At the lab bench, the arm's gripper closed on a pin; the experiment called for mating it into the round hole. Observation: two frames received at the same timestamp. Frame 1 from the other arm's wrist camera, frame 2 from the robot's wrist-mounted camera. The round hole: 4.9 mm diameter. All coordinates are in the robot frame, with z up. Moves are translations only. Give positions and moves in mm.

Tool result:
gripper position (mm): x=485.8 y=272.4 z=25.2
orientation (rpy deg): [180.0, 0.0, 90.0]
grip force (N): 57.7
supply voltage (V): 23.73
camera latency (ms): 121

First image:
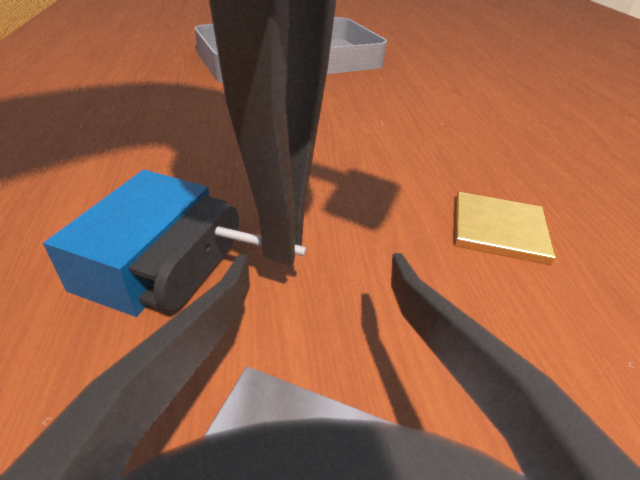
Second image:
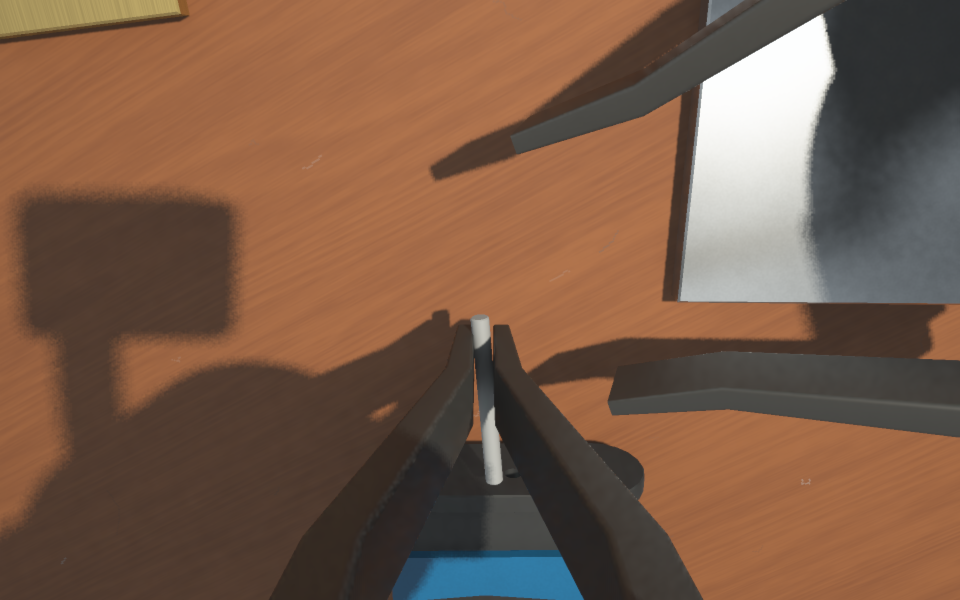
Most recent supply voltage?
23.73 V
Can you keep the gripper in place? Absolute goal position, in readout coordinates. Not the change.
x=485.8 y=272.4 z=25.2
